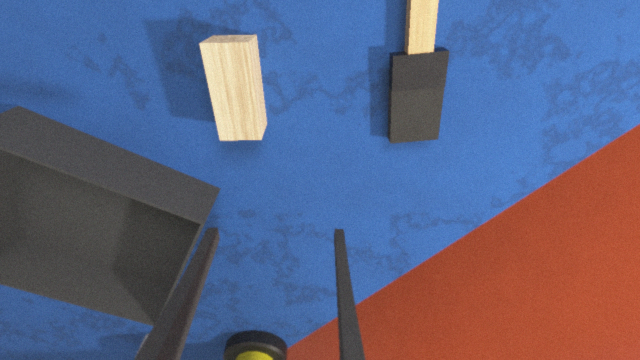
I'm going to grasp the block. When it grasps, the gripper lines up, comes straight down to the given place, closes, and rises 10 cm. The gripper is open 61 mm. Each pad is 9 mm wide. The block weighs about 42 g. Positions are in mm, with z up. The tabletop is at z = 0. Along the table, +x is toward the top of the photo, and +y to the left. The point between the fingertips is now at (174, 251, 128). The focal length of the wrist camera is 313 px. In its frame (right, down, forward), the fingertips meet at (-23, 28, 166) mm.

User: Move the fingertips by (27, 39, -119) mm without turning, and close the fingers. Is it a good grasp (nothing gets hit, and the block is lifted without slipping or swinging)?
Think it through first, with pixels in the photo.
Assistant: Open fingertips: (203, 105) and (279, 106)
Their height above the table: 9 mm
Way in: clear.
The fingers overlap it by 22 mm from their tips.
Width at the pads: 31 mm
Once gripped, the pads press on it head-on.
Weight: about 42 g
Center of mass: (237, 88), 15 mm horizontally from the middle of where it's gripped
The pads can hold that.
Answer: Yes

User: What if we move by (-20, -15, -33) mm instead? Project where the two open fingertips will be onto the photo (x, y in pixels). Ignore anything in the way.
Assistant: (261, 220) and (354, 221)

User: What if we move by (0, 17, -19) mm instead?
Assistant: (198, 209) and (304, 210)

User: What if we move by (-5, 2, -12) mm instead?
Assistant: (222, 225) and (329, 226)

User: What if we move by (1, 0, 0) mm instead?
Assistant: (218, 230) and (334, 231)

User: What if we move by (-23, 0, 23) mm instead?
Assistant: (214, 296) and (334, 297)

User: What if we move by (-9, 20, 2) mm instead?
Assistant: (184, 247) and (297, 248)

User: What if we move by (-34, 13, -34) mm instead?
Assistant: (222, 235) and (312, 236)

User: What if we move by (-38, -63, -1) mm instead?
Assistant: (335, 278) and (436, 279)
